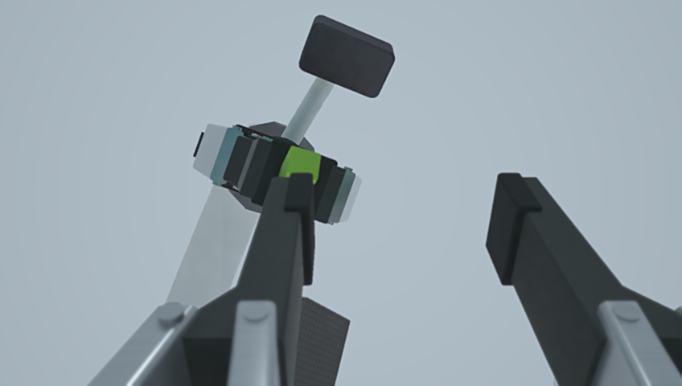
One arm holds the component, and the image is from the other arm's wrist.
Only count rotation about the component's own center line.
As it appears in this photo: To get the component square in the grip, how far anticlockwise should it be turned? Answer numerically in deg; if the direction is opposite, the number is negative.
-6
